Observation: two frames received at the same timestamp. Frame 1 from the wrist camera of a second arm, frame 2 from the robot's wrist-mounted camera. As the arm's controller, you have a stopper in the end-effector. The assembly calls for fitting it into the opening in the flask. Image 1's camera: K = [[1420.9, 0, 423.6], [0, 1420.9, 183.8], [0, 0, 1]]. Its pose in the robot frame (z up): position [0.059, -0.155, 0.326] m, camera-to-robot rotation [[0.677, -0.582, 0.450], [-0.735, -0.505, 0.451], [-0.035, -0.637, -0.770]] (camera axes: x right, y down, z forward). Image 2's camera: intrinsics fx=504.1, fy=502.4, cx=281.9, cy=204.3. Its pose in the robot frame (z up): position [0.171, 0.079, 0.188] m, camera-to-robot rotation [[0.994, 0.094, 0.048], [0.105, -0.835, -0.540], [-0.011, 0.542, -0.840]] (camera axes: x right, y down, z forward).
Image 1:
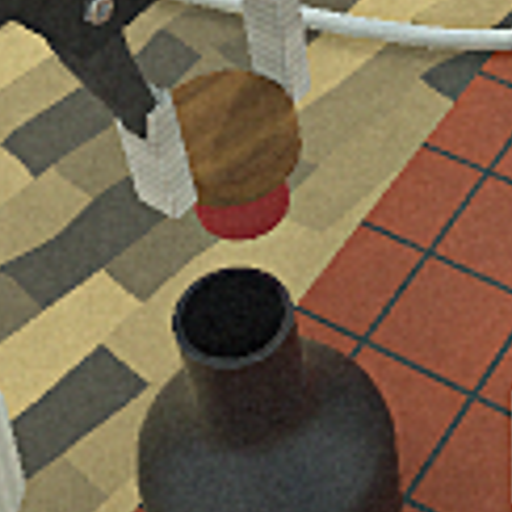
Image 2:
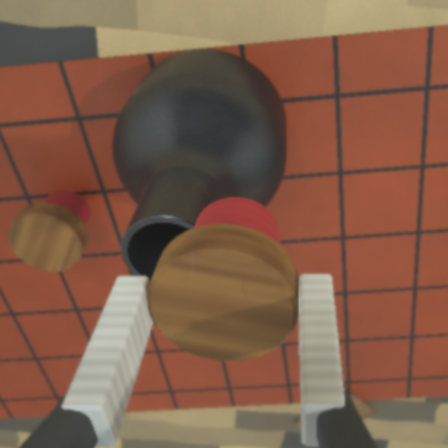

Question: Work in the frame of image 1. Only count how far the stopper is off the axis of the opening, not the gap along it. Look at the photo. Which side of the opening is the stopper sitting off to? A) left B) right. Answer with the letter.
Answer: B
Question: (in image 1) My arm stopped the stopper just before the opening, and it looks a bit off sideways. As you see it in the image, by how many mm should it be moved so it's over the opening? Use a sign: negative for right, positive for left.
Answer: +7.3 mm
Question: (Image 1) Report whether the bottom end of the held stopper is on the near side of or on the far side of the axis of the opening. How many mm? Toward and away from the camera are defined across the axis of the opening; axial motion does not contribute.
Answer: Far side, 22.3 mm
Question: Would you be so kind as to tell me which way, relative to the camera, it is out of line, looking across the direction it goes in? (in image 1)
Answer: Away from the camera
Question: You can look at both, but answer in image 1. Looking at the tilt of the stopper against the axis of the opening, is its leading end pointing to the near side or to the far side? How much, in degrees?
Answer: Far side, 1 deg
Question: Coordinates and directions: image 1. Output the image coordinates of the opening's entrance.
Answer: (232, 314)
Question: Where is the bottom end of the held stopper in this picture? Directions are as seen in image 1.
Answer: (243, 202)
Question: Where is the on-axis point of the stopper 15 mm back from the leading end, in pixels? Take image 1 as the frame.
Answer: (231, 157)
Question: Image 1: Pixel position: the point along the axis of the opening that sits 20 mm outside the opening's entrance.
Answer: (218, 256)
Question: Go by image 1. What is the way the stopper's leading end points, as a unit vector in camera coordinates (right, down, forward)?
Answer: [0.06, 0.62, 0.78]
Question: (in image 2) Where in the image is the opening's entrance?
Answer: (168, 255)
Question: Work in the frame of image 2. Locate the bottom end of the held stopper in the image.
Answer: (237, 233)
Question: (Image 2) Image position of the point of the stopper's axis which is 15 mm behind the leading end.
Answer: (229, 274)
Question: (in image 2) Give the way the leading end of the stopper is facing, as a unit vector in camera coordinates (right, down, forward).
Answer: [0.04, -0.53, 0.85]
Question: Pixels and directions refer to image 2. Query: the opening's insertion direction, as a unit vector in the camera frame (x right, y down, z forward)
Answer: [0.01, -0.54, 0.84]
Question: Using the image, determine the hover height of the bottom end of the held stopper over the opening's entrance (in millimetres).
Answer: 7.6 mm
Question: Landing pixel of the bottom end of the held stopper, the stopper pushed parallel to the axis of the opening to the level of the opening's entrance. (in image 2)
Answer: (240, 215)
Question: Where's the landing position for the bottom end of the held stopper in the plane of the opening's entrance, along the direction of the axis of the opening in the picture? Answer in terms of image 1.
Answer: (247, 224)
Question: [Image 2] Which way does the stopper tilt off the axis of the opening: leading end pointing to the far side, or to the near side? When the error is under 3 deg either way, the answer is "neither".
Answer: neither
